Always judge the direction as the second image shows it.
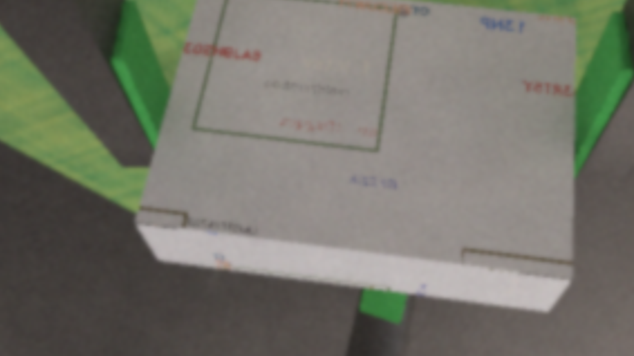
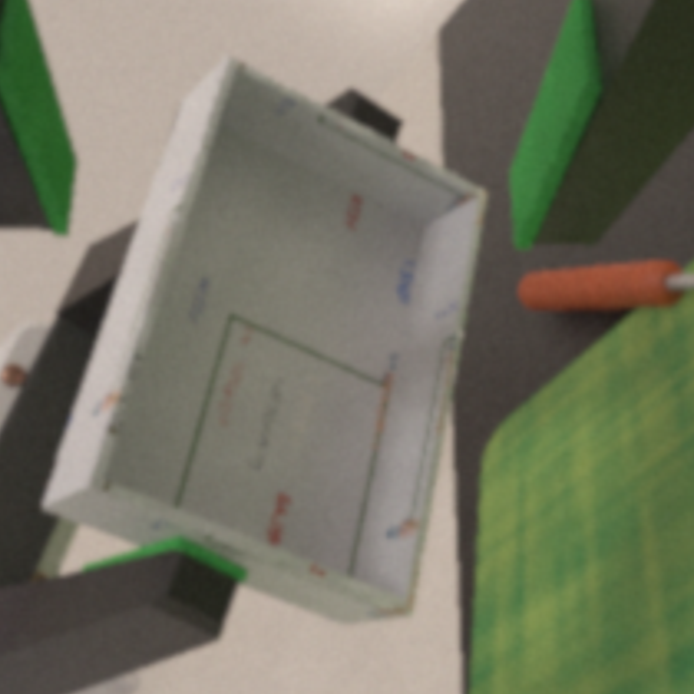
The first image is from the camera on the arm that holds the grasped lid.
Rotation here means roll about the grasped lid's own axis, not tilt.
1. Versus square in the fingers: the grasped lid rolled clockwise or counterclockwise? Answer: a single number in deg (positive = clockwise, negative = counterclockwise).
-6.0
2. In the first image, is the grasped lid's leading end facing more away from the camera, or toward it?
Away
